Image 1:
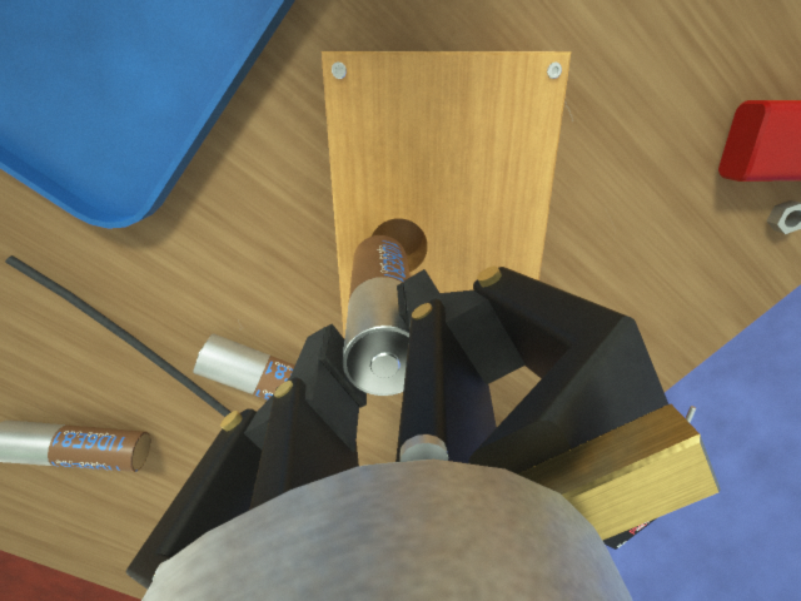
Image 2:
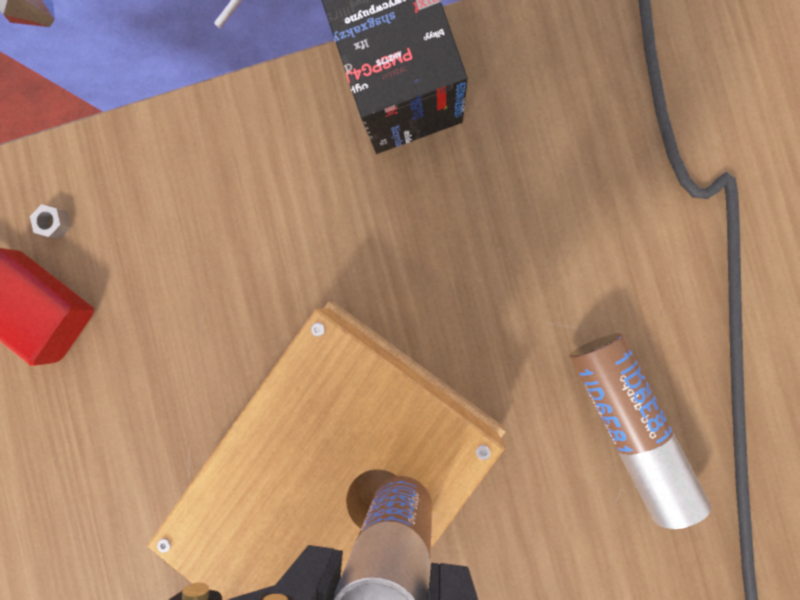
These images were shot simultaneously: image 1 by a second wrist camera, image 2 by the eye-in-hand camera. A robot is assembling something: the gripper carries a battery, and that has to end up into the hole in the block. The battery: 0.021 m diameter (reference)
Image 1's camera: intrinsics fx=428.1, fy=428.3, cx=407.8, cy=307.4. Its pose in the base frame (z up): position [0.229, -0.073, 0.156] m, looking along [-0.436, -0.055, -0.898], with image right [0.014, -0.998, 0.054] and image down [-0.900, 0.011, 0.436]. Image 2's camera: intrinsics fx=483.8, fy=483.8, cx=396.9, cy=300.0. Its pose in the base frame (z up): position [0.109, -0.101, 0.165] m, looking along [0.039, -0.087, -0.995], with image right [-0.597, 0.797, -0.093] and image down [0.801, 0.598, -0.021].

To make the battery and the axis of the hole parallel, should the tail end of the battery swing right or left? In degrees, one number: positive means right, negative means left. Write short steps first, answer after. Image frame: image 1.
Tip at (380, 260)
50 mm back along its center line: (383, 323)
If it were straight, that would be at (379, 318)
The difference has a component of 3.5 px right
At about 3.46 px/mm, that's 3.5 / 3.46 = 1.0 mm
Its tail end leans asin(1.0 / 50) = 1° that way, so its tip points left
Answer: -1
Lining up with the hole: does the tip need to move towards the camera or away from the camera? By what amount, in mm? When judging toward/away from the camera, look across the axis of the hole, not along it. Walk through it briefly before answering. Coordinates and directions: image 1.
Image 1: tip at (380, 260), hole at (398, 247)
Image 2: tip at (402, 506), hole at (378, 502)
Let g be the gap along the axis, d the offset away from image 1's camera, and s the offset to the right in image 1
s ≈ -7.4 mm
In image 1 it looks 4.3 mm out along the axis: 0.31 g + 0.95 d + 0.07 s = 4.3
In image 2 it looks -1.4 mm out along the axis: 0.38 g - 0.89 d - 0.26 s = -1.4
Solving: g = 1.8 mm, d = 4.5 mm
Answer: 4.5 mm towards
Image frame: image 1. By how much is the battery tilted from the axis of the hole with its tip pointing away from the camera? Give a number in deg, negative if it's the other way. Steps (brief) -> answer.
If it were straight, the battery would be seen about 20° from end-on
It's seen about 21° from end-on
Its tail end leans 21 - 20 = 1° away from the camera, so its tip points towards the camera
Answer: -1
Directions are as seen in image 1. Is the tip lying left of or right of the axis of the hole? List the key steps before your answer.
Tip at (380, 260), hole at (398, 247)
Gap along the axis ≈ 1.8 mm
Pushed straight in, it lands at (380, 259)
Its miss has a component of 18.8 px left
Scale that way ≈ 2.53 px/mm
Offset = 18.8 / 2.53 = 7.4 mm
Answer: left
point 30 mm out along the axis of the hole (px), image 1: (401, 275)
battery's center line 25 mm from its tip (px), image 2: (395, 537)
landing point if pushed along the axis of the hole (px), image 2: (402, 504)
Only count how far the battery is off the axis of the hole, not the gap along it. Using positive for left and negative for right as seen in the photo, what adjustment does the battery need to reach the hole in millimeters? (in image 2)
+8.5 mm
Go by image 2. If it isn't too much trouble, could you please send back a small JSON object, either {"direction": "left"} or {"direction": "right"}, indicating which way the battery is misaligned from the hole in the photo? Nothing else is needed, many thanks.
{"direction": "right"}
